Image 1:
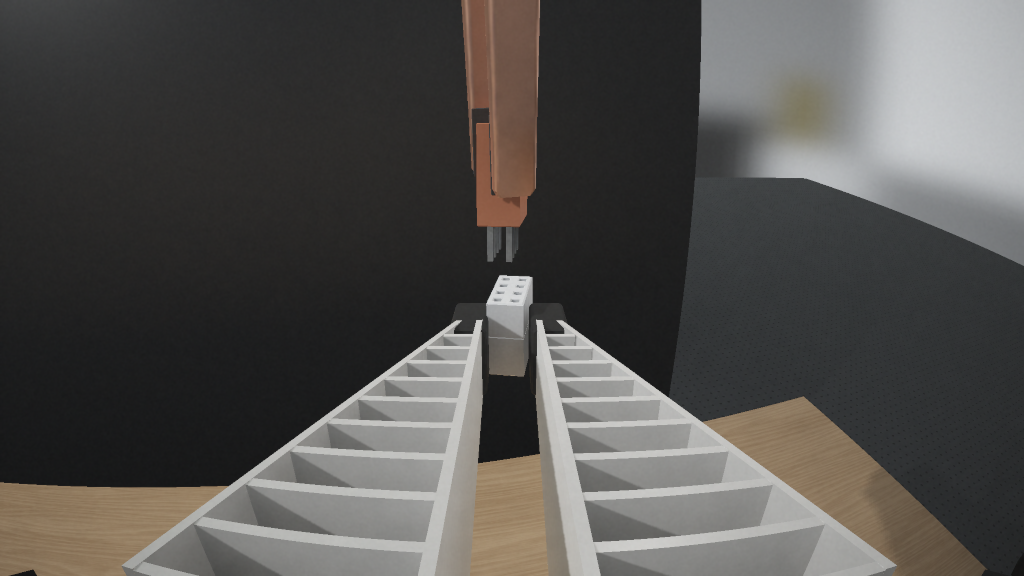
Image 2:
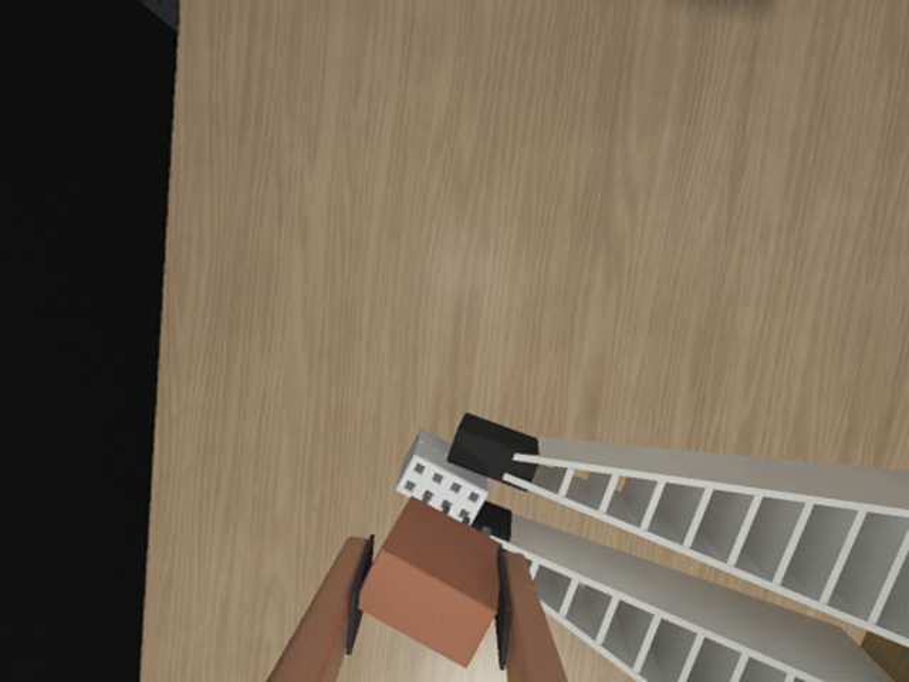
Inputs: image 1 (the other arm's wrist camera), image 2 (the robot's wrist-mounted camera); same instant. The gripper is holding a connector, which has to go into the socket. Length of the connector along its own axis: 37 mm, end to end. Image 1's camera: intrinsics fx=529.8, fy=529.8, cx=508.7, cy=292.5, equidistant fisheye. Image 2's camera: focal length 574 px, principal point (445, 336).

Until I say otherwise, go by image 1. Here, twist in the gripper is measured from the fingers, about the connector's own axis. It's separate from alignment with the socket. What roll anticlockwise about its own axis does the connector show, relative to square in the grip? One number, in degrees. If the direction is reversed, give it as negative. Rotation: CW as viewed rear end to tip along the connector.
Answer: -21
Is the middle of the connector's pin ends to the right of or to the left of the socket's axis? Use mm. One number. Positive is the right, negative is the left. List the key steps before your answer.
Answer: Tip at (503, 254), socket at (510, 288)
Gap along the axis ≈ 12.0 mm
Pushed straight in, it lands at (504, 293)
Its miss has a component of 6.0 px to the left
Scale that way ≈ 3.41 px/mm
Offset = 6.0 / 3.41 = 1.8 mm
=> -1.8
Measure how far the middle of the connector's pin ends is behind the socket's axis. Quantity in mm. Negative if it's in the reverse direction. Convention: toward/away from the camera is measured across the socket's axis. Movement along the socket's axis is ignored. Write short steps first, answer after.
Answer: Image 1: tip at (503, 254), socket at (510, 288)
Image 2: tip at (451, 523), socket at (441, 491)
Let g be the gap along the axis, d the offset away from image 1's camera, and s the offset to the right in image 1
s ≈ -1.7 mm
In image 1 it looks 9.6 mm out along the axis: 0.91 g + 0.4 d = 9.6
In image 2 it looks 2.8 mm across the axis (right is positive): -0.97 d + 0.23 s = 2.8
Solving: g = 12.0 mm, d = -3.3 mm
=> -3.3
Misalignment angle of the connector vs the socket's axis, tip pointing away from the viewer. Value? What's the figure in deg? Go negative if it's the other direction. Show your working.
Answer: If it were straight, the connector would be seen about 70° from end-on
It's seen about 77° from end-on
Its rear end leans 77 - 70 = 7° away from the viewer, so its tip points toward the viewer
=> -7
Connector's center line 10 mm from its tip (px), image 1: (503, 219)
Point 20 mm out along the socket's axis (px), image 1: (509, 224)
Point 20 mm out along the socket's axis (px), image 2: (438, 528)
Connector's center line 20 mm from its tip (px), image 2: (438, 563)
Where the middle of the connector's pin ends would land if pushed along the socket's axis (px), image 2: (452, 502)
